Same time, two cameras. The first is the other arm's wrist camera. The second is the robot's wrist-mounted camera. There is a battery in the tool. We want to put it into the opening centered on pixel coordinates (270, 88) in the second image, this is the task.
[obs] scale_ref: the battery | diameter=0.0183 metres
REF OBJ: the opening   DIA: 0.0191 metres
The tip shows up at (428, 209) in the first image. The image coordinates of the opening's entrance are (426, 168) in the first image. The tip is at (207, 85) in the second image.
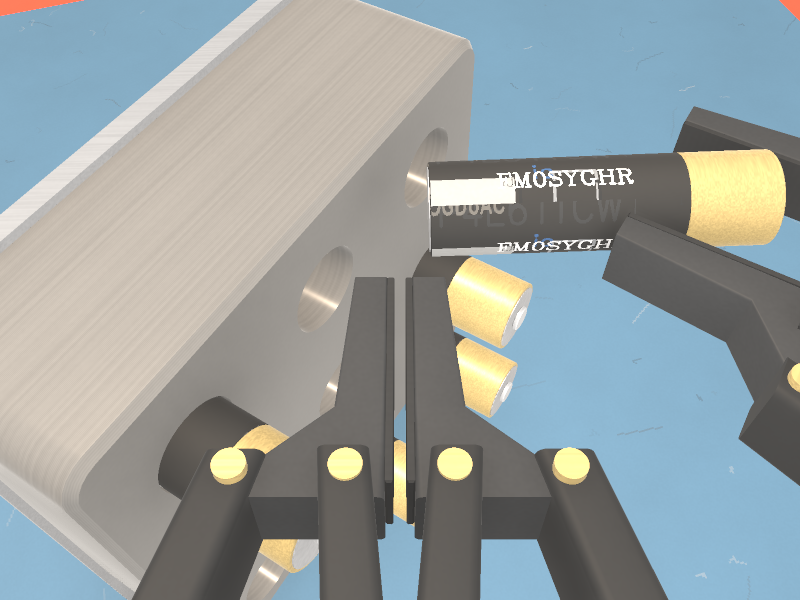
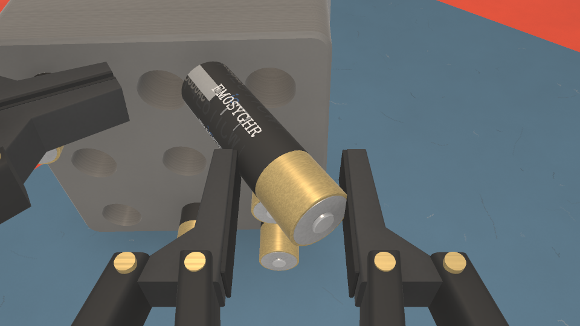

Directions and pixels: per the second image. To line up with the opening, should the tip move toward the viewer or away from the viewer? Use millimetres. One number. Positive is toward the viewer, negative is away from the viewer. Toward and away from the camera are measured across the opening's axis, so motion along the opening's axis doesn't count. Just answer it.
-8

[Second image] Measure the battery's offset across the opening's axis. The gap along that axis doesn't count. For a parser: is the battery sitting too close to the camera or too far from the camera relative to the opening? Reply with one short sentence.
It is too close to the camera.

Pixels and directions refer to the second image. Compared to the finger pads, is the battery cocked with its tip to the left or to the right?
left

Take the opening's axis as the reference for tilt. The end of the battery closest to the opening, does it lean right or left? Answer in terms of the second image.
It leans left.

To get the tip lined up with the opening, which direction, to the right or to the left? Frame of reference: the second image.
right

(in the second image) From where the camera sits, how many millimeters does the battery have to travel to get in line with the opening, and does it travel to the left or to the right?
22 mm, to the right

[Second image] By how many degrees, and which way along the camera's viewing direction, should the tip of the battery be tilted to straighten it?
8° toward the camera

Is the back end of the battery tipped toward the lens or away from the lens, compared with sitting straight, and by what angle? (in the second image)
Toward the lens, 8°
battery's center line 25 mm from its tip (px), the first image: (556, 204)
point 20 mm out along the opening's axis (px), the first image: (506, 201)
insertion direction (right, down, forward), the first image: [-0.85, -0.42, 0.32]
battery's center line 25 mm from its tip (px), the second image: (243, 129)
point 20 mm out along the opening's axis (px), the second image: (268, 127)
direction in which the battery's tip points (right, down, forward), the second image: [-0.54, -0.62, 0.57]
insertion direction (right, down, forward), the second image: [0.00, -0.75, 0.66]
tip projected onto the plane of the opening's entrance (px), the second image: (211, 63)
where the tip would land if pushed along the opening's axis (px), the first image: (376, 186)

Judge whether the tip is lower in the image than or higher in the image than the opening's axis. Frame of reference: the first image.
lower

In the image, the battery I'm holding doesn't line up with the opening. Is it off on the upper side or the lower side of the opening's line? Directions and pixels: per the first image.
lower

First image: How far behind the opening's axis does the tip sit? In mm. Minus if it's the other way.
-22

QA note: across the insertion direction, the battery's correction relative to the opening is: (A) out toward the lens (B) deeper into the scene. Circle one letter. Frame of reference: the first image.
B
